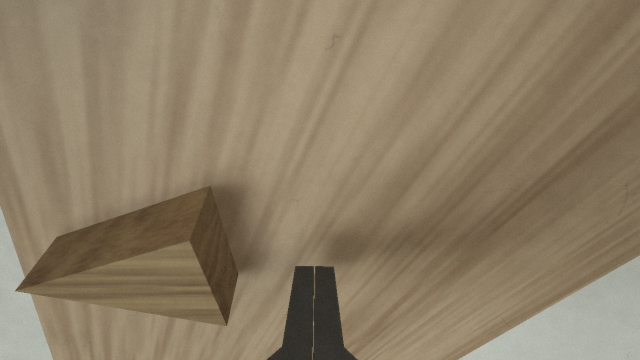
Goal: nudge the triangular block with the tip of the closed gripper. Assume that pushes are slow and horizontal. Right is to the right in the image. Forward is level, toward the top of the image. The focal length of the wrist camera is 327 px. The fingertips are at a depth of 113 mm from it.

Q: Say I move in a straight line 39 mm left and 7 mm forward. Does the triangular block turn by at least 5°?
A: No

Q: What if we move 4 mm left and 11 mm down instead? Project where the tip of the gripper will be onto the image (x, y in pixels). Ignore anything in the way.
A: (303, 258)

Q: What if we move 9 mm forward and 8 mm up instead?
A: (313, 294)
